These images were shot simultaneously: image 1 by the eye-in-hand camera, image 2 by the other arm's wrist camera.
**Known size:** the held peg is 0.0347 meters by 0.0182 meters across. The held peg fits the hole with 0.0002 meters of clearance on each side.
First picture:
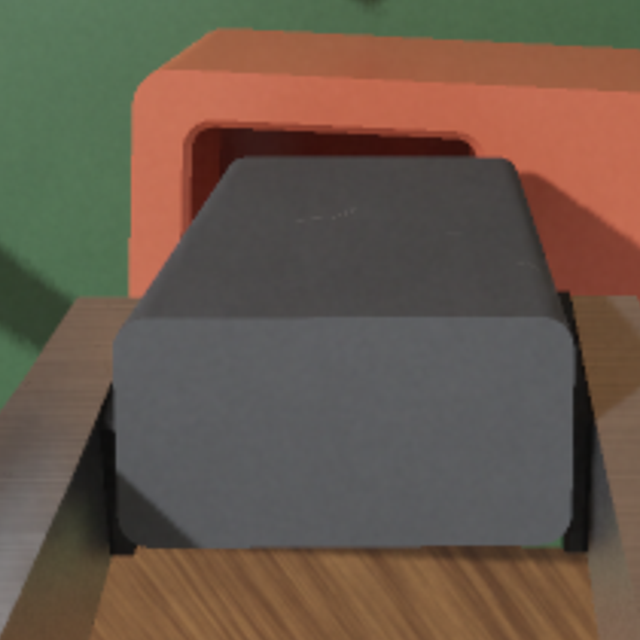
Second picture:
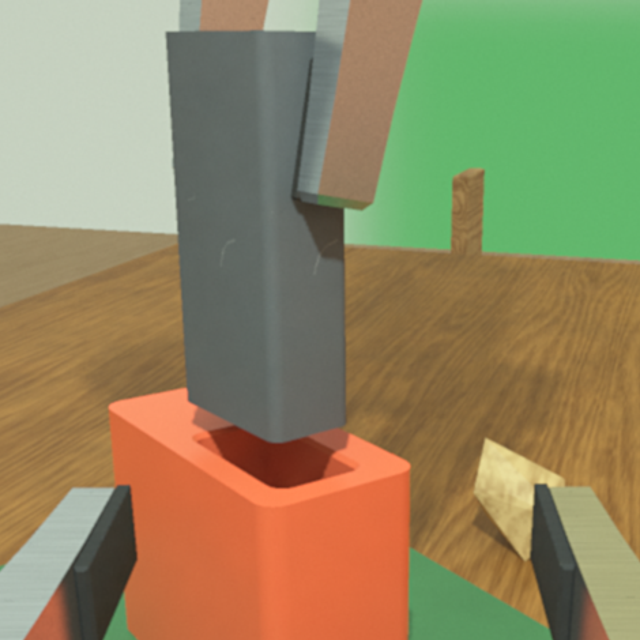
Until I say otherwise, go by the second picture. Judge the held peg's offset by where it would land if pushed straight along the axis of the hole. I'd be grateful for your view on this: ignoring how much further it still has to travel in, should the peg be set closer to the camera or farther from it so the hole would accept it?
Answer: closer

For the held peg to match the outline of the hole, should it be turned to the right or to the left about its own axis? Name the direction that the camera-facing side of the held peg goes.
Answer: Left

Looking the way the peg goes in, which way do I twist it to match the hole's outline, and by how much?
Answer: Clockwise, 3°

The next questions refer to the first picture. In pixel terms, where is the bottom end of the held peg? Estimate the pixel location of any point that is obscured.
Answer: (373, 232)

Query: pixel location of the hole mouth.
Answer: (332, 208)

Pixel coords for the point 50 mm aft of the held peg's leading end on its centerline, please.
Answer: (356, 348)

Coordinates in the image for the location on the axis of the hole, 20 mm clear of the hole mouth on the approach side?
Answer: (323, 243)

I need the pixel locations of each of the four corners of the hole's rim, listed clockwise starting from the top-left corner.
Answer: (191, 127), (478, 140), (470, 287), (187, 275)

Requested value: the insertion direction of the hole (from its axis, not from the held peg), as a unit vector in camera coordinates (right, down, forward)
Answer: [-0.03, -0.17, 0.98]

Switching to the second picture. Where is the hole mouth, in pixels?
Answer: (273, 451)

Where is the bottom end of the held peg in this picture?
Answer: (264, 411)

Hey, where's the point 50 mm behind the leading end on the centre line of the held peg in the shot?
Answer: (255, 162)

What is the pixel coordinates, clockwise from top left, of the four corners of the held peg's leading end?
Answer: (182, 399), (255, 383), (351, 424), (274, 444)

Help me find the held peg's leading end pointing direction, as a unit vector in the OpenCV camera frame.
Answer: [-0.01, 0.95, 0.32]

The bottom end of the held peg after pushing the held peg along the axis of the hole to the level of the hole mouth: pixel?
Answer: (265, 442)

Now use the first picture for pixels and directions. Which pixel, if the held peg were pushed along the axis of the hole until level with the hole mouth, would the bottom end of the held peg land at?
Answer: (374, 220)

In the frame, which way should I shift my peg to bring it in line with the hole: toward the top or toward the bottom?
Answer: top

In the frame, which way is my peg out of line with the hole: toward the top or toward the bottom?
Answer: bottom
